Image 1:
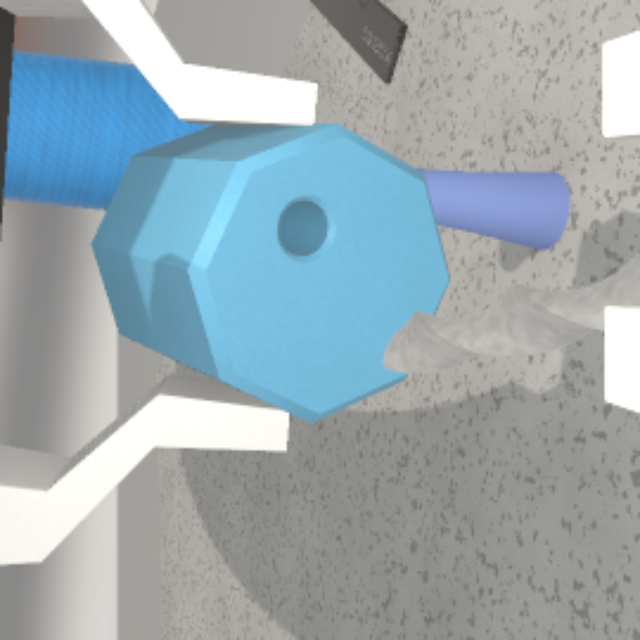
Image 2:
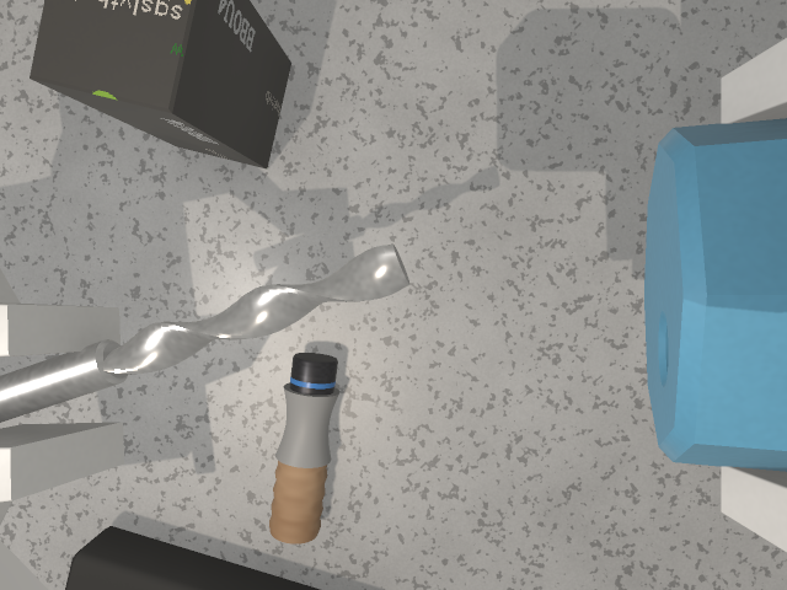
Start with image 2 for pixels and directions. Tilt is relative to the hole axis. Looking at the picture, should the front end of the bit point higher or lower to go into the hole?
lower

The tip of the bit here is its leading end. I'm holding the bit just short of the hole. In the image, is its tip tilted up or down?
Up

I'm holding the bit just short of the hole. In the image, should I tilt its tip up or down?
Down

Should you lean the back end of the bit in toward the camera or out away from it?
away

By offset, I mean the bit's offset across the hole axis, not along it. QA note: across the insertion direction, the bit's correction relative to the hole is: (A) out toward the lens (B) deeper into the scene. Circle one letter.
B

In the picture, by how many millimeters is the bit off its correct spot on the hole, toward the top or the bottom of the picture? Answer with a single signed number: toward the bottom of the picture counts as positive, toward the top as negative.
-9.2 mm
